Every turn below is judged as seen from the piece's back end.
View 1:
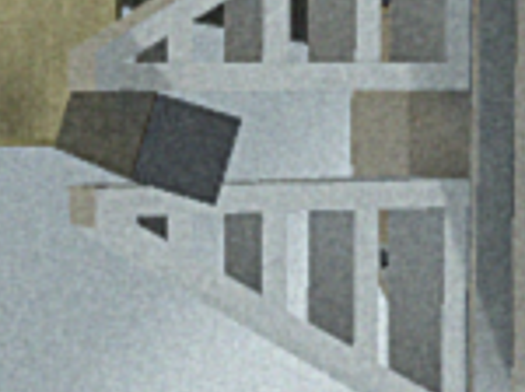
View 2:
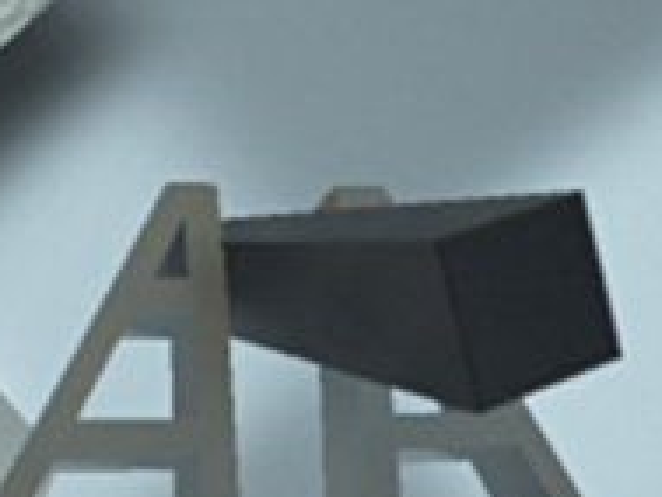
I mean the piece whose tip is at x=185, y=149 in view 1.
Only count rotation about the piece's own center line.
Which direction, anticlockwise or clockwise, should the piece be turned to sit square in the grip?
Clockwise
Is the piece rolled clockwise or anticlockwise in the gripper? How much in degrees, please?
Anticlockwise, 17°
